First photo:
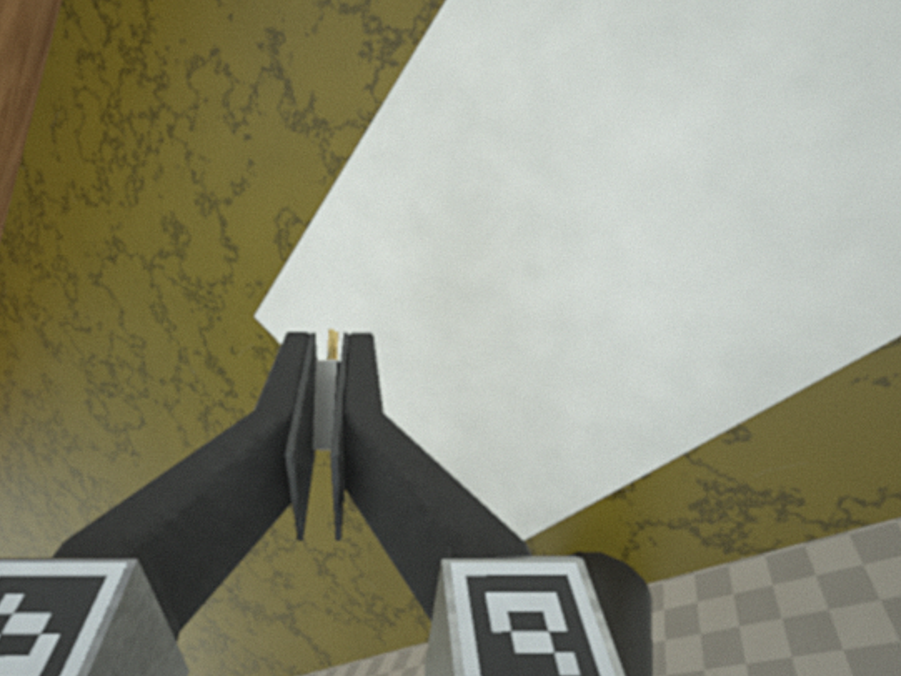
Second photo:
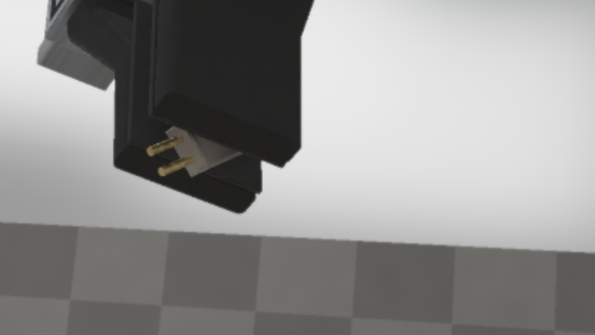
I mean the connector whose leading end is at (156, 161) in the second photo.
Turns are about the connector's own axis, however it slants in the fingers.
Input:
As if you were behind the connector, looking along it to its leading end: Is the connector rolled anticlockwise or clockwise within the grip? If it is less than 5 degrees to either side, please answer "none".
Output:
anticlockwise
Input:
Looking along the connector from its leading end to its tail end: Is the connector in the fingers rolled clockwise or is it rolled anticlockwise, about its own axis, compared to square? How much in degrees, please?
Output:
clockwise, 12 degrees
